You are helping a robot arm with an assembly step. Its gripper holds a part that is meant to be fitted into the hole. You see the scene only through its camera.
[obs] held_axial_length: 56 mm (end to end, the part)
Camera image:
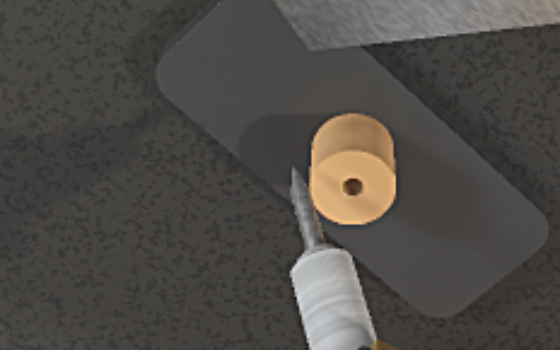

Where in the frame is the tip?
x=293, y=168

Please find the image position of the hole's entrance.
x=352, y=188

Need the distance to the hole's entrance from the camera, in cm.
18.0 cm

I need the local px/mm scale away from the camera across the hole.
5.1

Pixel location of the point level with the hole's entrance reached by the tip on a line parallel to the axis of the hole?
x=294, y=159

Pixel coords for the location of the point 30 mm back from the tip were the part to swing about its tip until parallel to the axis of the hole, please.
x=281, y=291

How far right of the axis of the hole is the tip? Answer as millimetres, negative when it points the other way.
-10.0

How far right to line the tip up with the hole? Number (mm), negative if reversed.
10.0

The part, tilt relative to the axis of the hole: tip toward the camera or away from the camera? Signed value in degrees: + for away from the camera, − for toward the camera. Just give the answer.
-25

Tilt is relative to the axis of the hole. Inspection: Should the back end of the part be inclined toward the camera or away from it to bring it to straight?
The back end should be inclined 25° toward the camera.

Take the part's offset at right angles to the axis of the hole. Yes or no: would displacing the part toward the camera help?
No

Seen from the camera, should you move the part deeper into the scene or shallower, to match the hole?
Deeper

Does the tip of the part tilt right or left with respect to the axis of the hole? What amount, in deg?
left, 17°

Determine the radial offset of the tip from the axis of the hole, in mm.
11.2 mm
